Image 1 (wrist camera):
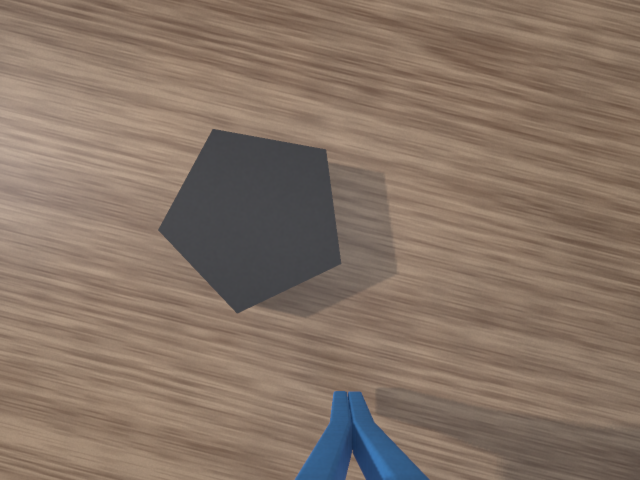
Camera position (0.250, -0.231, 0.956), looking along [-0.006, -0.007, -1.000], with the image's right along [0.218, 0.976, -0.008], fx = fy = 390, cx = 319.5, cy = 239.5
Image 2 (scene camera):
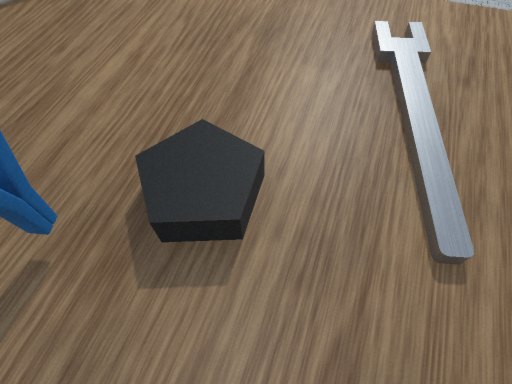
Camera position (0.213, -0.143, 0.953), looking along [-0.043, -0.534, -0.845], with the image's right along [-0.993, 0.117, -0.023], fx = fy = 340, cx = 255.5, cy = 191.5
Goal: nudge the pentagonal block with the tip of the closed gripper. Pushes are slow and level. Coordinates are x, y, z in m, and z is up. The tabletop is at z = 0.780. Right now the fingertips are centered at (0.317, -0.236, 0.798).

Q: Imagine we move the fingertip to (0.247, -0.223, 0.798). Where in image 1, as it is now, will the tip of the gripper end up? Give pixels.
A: (339, 230)

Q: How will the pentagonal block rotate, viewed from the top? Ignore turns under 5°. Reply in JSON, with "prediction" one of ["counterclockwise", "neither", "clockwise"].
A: {"prediction": "counterclockwise"}

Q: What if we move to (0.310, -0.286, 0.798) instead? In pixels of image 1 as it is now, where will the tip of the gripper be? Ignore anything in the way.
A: (221, 414)
